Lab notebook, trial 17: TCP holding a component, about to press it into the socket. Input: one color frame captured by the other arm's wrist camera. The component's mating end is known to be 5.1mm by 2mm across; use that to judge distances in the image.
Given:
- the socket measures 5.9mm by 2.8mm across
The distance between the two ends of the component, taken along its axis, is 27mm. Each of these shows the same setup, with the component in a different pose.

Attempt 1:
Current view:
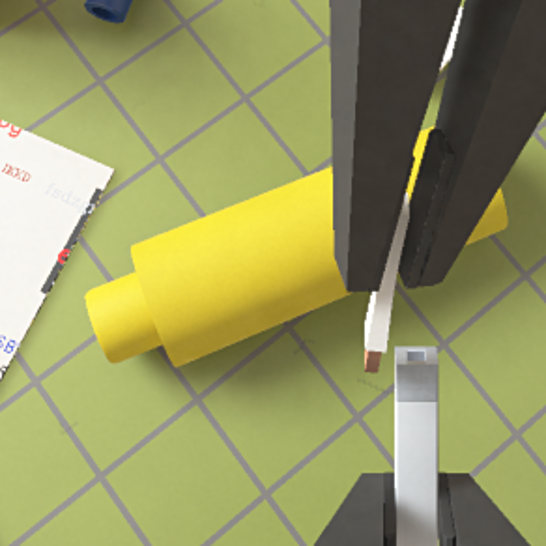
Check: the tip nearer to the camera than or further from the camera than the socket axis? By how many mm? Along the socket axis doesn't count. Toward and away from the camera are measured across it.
7.5 mm nearer
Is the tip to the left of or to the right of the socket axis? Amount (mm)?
7.0 mm left
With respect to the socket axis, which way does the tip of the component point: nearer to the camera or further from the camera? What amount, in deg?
18 degrees further
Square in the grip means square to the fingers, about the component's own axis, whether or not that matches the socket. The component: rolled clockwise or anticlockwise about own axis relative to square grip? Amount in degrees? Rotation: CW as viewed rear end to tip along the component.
19 degrees clockwise
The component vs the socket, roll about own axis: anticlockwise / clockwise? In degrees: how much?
2 degrees anticlockwise
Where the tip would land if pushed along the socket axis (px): (371,369)

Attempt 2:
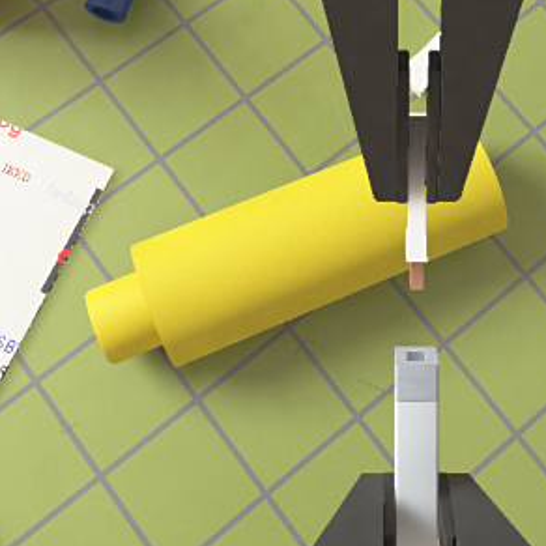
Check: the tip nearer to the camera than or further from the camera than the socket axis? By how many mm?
0.0 mm
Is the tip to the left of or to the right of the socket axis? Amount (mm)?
0.0 mm
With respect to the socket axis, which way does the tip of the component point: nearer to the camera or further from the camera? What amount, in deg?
0 degrees
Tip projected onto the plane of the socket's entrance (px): (416,355)

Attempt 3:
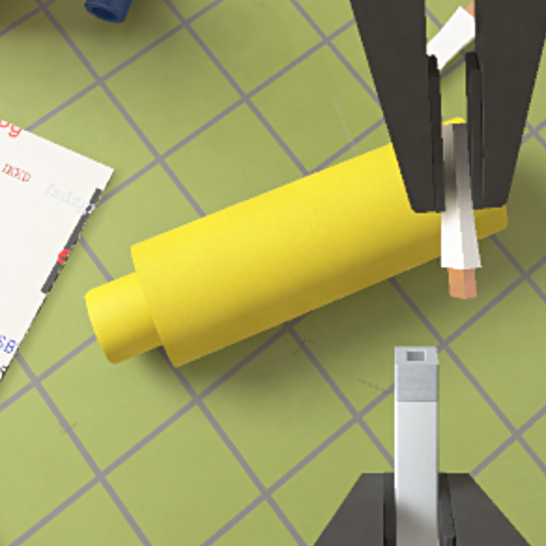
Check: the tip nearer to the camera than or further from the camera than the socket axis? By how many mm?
1.0 mm nearer
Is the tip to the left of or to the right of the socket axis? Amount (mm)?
7.5 mm right
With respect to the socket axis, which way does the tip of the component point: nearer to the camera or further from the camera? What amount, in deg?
5 degrees nearer
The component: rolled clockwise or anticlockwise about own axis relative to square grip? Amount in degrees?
24 degrees anticlockwise
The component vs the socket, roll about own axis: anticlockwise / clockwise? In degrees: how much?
24 degrees anticlockwise
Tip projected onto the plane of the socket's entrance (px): (463,358)

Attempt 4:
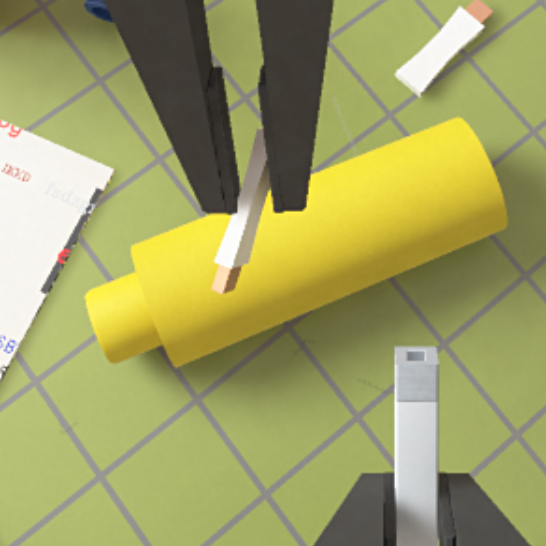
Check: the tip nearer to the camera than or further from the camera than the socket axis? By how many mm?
6.5 mm further
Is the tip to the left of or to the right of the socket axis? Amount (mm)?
31.3 mm left
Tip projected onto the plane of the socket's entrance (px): (223,347)

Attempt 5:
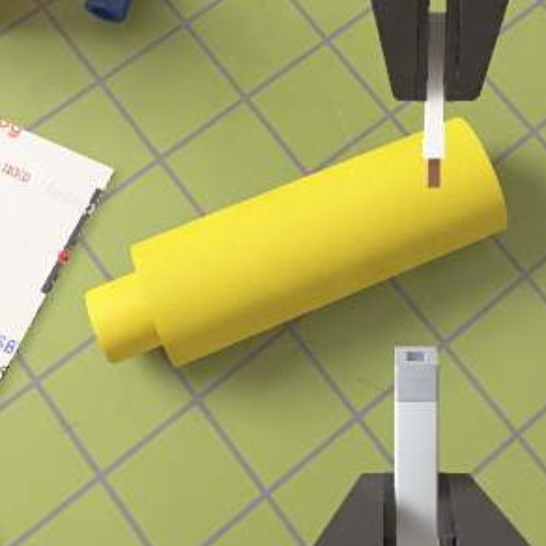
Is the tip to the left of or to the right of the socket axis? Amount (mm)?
2.7 mm right
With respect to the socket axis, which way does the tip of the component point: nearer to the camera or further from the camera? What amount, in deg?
3 degrees nearer
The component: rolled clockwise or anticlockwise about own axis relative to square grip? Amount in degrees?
0 degrees
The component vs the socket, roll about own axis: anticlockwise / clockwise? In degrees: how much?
0 degrees
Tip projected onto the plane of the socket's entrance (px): (432,355)
